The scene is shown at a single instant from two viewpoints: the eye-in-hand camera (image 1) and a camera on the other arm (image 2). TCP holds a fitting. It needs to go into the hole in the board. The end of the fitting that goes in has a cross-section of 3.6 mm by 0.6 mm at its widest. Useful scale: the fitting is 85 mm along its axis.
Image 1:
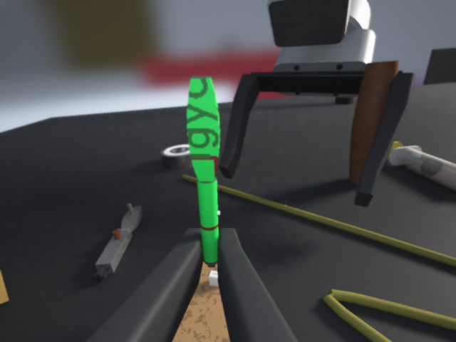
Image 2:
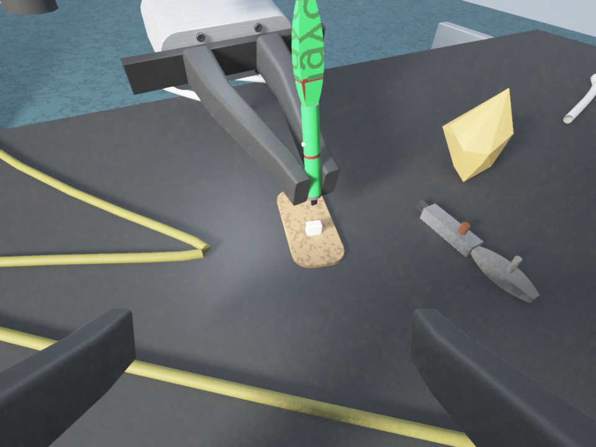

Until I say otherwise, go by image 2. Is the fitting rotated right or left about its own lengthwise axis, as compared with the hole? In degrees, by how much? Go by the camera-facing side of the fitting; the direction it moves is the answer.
Unclear from this view: somewhere between 17.0 degrees left and 19.0 degrees right. I'd look again from closer, or from another side.
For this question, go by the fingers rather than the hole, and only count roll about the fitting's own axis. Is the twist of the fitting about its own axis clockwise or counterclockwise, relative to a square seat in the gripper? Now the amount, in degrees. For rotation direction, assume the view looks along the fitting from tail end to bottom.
Unclear from this view: somewhere between 16.0 degrees clockwise and 20.0 degrees counterclockwise. A closer look or another angle would help.
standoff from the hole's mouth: 8.9 mm
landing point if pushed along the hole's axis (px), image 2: (312, 218)
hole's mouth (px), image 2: (314, 223)
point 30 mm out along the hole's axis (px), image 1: (210, 225)
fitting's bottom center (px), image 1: (211, 267)
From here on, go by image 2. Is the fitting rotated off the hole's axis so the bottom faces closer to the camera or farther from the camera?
closer
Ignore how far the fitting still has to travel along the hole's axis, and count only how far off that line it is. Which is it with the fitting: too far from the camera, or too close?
Too far from the camera, 3.7 mm.
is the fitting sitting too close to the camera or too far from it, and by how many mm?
too far from the camera, 3.7 mm
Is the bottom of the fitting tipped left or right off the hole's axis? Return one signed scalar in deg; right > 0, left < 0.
7.1
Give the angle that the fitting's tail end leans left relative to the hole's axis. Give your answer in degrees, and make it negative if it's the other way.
7.1
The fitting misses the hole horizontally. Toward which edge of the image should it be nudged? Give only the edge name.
right
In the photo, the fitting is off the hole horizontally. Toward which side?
The left side
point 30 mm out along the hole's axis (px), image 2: (320, 174)
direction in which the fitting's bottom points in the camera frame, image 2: [0.06, 0.76, 0.64]
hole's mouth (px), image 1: (216, 274)
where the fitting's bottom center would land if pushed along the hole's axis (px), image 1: (213, 280)
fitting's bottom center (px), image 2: (314, 204)
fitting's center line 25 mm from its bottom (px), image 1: (209, 228)
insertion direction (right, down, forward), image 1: [0.07, 0.91, 0.40]
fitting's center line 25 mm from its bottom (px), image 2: (312, 159)
